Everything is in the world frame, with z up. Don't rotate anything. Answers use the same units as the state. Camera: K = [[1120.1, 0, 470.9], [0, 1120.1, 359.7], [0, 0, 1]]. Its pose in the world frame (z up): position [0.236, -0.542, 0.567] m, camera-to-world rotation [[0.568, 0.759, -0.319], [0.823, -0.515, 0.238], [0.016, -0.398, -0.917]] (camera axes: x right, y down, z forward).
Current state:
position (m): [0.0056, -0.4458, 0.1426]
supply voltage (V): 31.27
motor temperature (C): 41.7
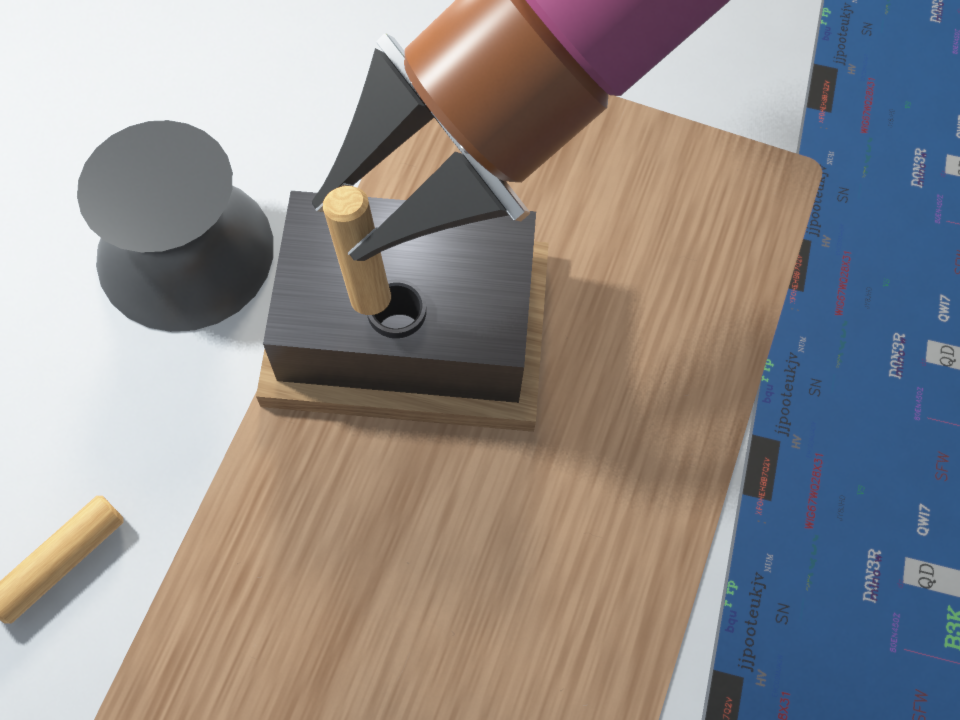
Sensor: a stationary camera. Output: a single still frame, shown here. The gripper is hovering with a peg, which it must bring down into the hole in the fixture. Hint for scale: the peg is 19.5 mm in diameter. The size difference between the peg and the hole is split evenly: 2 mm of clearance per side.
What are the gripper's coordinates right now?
[0.0056, -0.4458, 0.1426]
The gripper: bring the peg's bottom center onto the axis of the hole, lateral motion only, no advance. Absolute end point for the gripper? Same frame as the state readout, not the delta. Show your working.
Now at [0.0056, -0.4458, 0.1426]
Move by [0.0019, 0.0121, 0.0000]
x: 0.0056 + 0.0019 = 0.0075
y: -0.4458 + 0.0121 = -0.4337
z: 0.1426 + 0.0000 = 0.1426
So: [0.0075, -0.4337, 0.1426]
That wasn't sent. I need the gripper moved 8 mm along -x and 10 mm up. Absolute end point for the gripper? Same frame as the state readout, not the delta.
[-0.0024, -0.4458, 0.1526]
